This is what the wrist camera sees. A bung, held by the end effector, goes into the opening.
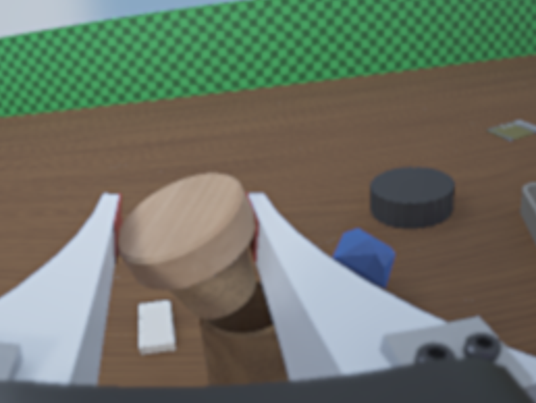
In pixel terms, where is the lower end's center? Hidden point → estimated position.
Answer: (221, 291)
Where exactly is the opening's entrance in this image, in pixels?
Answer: (246, 305)
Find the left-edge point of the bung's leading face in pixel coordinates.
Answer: (188, 303)
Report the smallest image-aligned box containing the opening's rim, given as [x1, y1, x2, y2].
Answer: [203, 281, 290, 333]
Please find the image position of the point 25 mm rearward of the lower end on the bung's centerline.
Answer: (183, 226)
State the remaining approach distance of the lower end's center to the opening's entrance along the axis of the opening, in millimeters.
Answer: 8.5 mm
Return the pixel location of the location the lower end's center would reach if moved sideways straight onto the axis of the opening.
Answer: (244, 282)
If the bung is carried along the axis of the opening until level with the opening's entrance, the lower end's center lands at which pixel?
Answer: (224, 314)
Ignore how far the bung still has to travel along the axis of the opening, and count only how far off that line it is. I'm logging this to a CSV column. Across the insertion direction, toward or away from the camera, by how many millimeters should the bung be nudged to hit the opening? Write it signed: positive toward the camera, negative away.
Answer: -3.0
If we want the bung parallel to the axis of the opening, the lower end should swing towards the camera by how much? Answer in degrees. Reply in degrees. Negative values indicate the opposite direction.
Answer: 6
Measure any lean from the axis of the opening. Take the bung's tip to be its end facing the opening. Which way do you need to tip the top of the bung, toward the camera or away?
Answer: away
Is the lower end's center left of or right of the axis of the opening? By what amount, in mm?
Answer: left, 6.9 mm
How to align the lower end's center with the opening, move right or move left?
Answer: right
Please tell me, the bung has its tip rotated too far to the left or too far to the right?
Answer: Too far to the right.
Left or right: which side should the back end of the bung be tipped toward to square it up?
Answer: Right
